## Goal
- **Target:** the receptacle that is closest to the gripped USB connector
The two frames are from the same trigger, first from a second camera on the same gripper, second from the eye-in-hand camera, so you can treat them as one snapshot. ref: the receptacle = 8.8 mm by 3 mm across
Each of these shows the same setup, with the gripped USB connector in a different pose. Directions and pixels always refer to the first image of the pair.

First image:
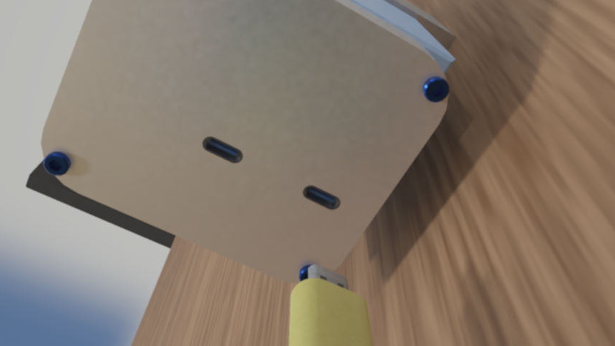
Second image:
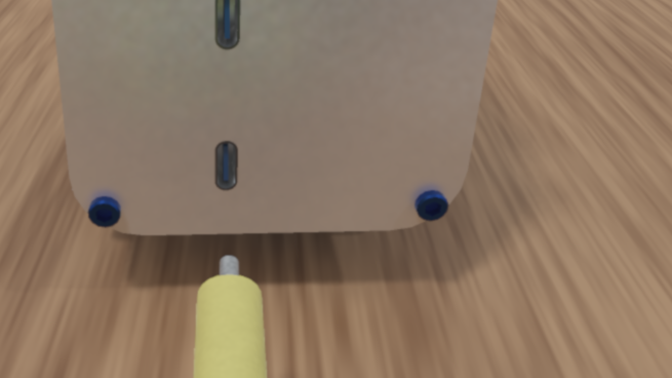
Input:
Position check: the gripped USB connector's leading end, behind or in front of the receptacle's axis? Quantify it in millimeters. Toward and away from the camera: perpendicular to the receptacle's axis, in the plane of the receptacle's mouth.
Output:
behind, 1 mm

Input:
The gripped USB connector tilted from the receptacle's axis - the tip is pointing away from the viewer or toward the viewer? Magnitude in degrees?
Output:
toward, 3 degrees

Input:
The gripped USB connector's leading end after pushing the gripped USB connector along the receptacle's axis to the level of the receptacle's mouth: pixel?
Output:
(323, 202)

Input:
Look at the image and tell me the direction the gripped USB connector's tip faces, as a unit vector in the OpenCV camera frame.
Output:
[-0.02, -0.46, 0.89]

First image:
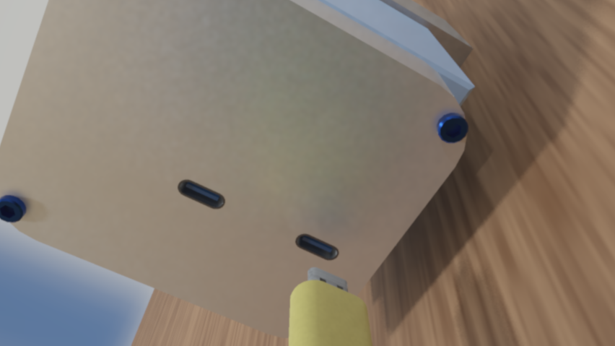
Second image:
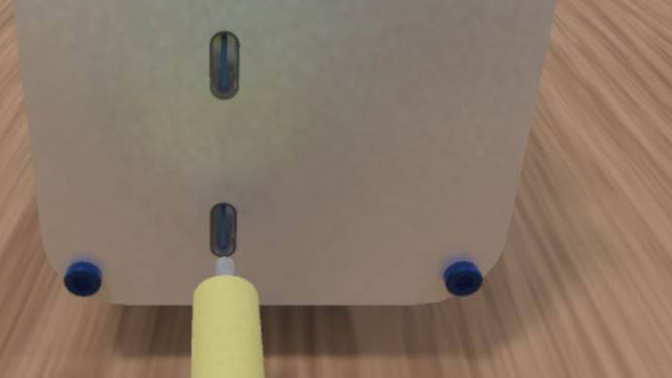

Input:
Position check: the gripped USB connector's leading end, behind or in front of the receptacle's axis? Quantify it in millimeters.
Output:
behind, 1 mm

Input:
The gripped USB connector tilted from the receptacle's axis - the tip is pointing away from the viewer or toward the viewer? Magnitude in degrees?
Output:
0 degrees

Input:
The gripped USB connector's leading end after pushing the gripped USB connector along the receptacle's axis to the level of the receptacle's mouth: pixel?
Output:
(326, 251)

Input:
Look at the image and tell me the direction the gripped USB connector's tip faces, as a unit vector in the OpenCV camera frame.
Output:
[-0.02, -0.45, 0.89]

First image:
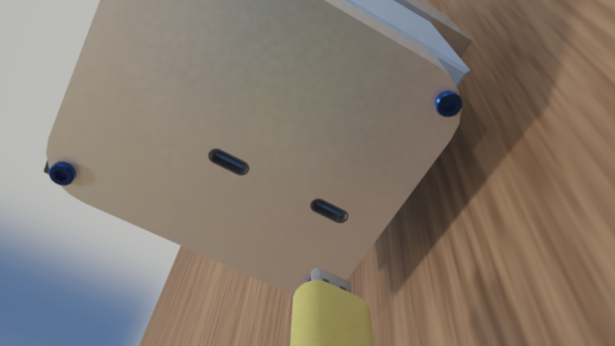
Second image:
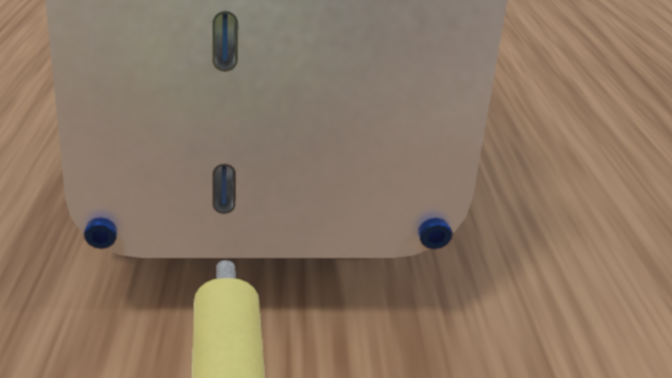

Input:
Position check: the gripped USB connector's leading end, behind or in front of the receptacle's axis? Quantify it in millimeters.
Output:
0 mm

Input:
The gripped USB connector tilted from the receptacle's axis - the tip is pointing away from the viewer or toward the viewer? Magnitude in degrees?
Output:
0 degrees

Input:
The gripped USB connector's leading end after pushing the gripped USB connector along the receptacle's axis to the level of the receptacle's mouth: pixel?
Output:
(329, 211)

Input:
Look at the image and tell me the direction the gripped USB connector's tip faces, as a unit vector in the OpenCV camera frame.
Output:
[0.00, -0.44, 0.90]
